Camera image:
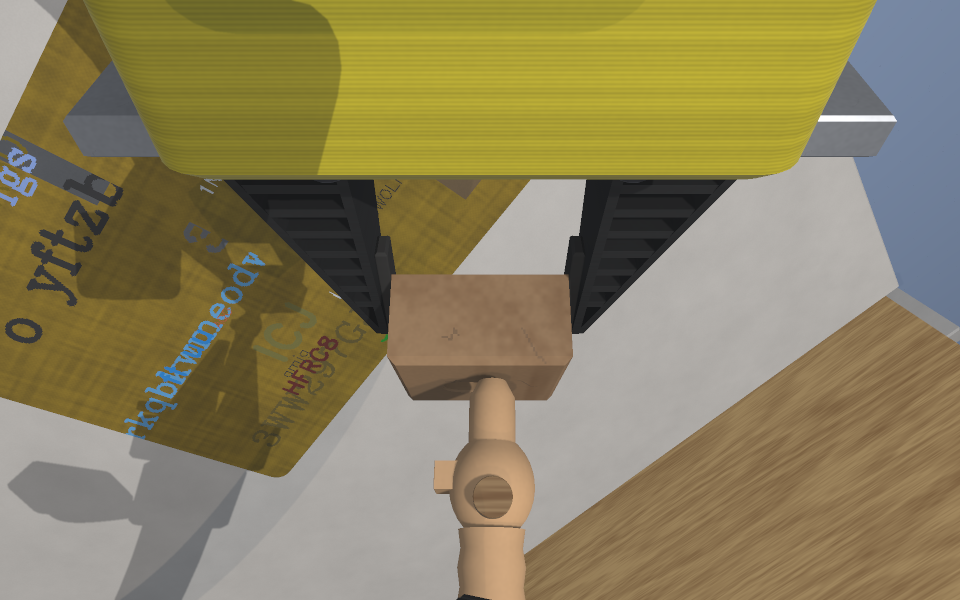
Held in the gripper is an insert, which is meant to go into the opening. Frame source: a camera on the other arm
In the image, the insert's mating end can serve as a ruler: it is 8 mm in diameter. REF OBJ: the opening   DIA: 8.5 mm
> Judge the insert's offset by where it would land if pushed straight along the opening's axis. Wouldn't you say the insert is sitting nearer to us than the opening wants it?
Yes

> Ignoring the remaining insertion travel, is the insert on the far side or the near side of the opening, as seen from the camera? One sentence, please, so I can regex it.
It is on the near side.

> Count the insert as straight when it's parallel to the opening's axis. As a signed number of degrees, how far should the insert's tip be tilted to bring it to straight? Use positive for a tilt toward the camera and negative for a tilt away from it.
+4°

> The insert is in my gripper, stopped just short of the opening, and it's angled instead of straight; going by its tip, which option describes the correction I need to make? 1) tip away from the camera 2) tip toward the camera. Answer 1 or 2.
2

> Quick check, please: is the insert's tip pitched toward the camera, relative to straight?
No

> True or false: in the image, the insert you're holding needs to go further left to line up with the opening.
True
